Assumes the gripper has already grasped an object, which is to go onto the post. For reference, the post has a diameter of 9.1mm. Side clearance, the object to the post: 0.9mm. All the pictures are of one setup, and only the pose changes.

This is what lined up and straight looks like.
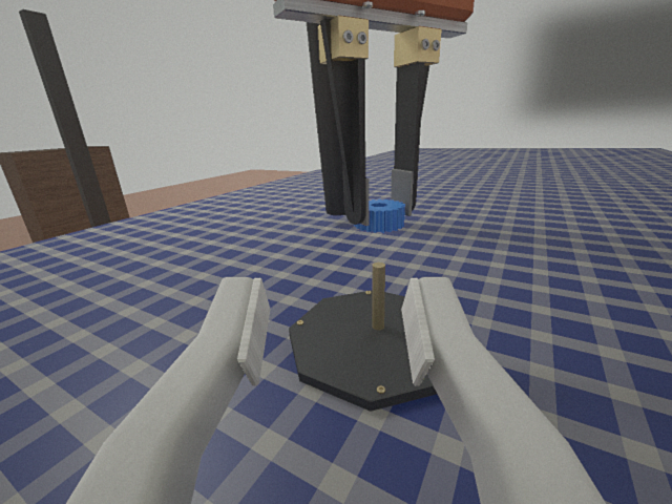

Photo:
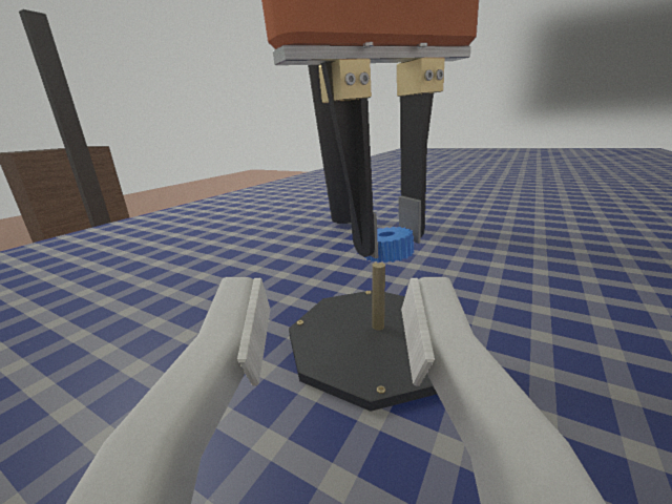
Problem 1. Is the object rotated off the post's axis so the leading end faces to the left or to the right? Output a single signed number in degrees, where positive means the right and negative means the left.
7

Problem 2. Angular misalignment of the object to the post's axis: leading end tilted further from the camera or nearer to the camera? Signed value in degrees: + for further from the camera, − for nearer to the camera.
-2

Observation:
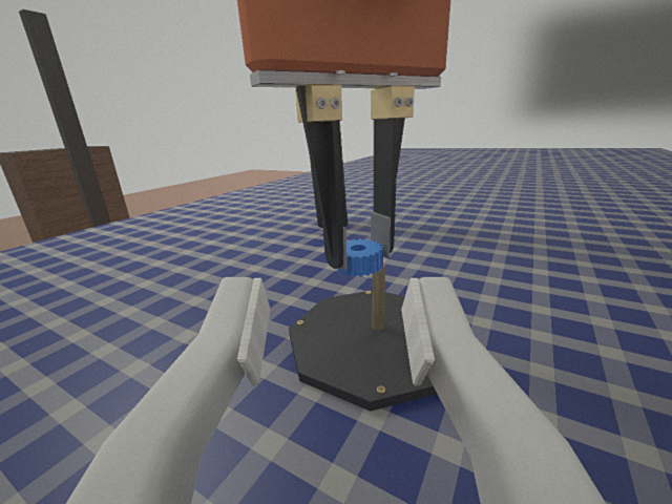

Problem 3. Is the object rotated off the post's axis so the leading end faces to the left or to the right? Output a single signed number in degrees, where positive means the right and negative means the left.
2

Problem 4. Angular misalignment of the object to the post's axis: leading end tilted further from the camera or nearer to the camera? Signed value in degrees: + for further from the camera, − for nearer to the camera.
1

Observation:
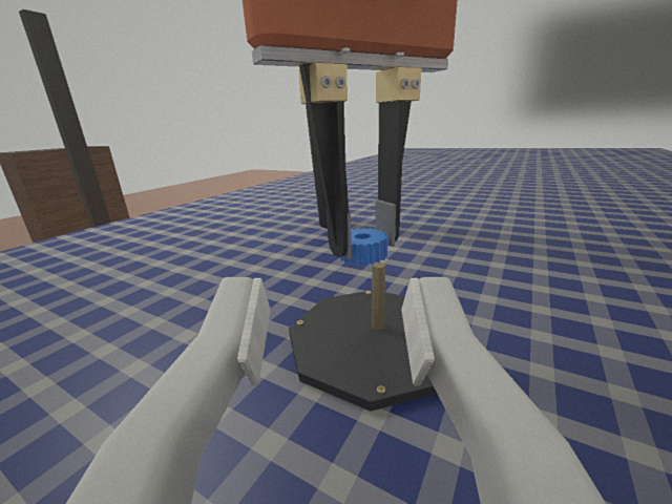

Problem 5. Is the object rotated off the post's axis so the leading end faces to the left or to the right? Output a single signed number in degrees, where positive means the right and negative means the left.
1

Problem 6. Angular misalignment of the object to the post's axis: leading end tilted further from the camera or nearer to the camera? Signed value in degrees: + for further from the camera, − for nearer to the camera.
1

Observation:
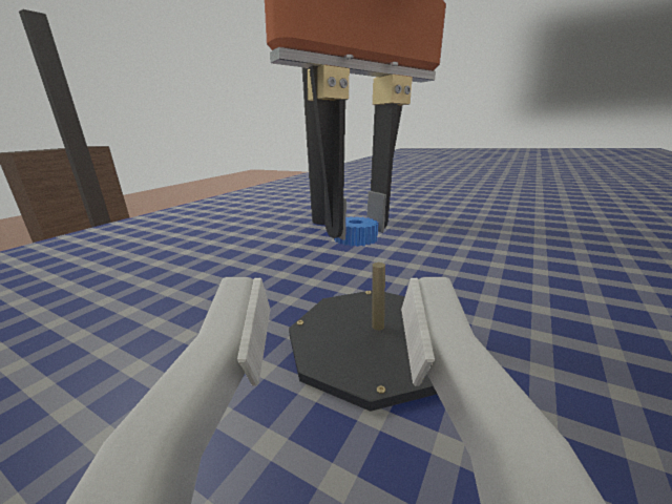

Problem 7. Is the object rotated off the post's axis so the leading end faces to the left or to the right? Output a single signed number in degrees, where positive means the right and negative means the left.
-3

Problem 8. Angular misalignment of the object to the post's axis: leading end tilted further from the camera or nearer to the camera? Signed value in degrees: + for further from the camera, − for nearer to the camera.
-2

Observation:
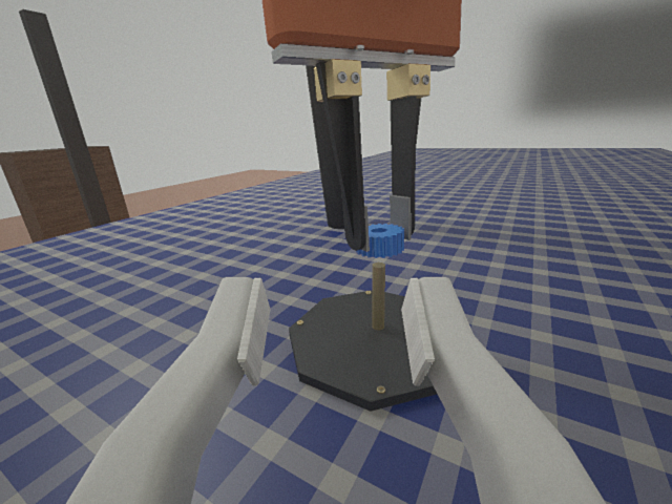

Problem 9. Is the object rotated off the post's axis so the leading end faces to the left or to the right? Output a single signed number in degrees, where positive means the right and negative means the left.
3

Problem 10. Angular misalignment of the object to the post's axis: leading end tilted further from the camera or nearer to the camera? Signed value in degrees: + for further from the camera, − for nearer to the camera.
-2

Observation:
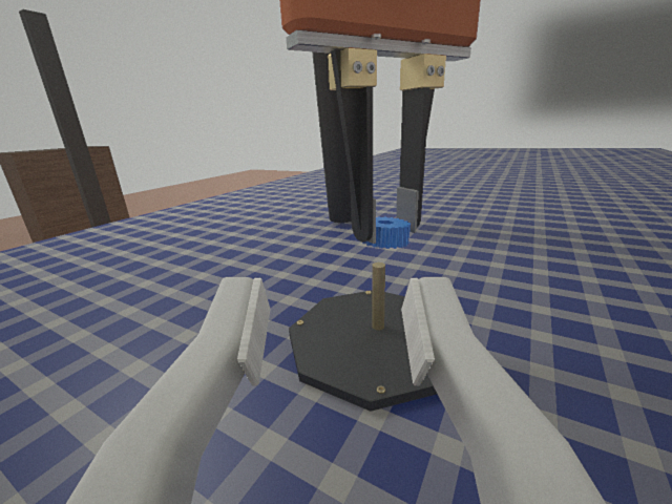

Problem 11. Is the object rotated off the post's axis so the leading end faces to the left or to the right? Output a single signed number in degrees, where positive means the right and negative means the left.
-3

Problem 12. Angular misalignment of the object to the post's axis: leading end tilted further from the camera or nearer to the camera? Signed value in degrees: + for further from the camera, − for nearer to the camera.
-4
